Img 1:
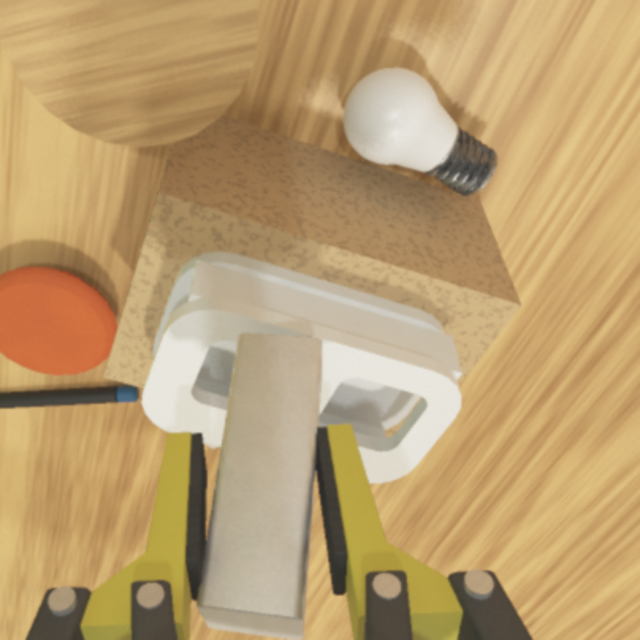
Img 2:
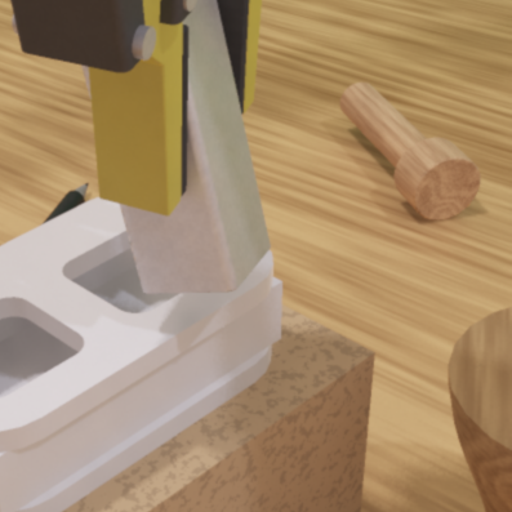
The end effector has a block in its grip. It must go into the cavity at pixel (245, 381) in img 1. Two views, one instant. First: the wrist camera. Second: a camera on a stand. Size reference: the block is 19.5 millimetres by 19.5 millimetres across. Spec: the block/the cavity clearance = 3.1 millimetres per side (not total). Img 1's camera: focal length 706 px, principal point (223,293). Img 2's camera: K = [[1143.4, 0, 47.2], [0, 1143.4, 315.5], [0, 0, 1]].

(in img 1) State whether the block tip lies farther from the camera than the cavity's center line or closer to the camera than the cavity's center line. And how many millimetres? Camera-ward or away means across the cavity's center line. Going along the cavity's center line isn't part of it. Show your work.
Img 1: tip at (281,356), cavity at (245,381)
Img 2: tip at (207,269), cavity at (139,267)
Let g be the gap along the axis, d the offset away from img 1's camera, and s the offset to the right in img 1
s ≈ 8.9 mm
In img 1 it looks -6.7 mm out along the axis: 0.72 g + 0.69 d - 0.02 s = -6.7
In img 2 it looks 12.8 mm across the axis (right is positive): -0.86 d - 0.52 s = 12.8
Solving: g = 10.4 mm, d = -20.3 mm
Answer: 20.3 mm closer

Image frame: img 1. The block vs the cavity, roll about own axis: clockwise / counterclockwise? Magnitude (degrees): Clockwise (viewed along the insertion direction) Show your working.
Across its tip, its midline runs from (241,353) to (322,359)
Matched to the cavity, that would run from (242,345) to (319,366)
So it's rolled about 22° counterclockwise
Answer: 22 deg counterclockwise

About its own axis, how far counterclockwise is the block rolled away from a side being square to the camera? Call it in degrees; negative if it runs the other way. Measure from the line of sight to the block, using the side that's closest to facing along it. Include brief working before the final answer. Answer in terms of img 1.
Across its tip, its midline runs from (241,353) to (322,359)
Square to the camera, that would run from (241,351) to (322,361)
So it's rolled about 6° counterclockwise
Answer: +6

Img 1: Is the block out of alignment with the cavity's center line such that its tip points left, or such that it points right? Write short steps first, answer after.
Tip at (281,356)
50 mm back along its center line: (257,572)
If it were straight, that would be at (278,544)
The difference has a component of 18.7 px left
At about 5.23 px/mm, that's 18.7 / 5.23 = 3.6 mm
Its back end leans asin(3.6 / 50) = 4° that way, so its tip points right
Answer: right

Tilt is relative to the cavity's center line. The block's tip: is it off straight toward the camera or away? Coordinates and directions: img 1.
Toward, by 15°.
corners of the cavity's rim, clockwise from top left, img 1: (213,336), (307,362), (273,423), (186,399)
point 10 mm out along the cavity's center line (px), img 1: (243,409)
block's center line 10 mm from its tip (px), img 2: (195,221)
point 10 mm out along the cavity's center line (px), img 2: (136,226)
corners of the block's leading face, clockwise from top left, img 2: (182,249), (274,245), (235,292), (139,294)
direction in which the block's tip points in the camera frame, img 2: [0.27, 0.88, 0.38]
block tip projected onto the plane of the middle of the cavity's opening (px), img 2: (208,315)
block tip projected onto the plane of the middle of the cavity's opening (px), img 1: (281,327)

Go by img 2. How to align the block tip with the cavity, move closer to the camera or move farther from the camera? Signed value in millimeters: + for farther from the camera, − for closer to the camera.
+17.7

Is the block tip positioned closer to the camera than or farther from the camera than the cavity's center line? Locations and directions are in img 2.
closer

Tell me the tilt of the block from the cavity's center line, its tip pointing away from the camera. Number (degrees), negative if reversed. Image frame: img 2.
-11
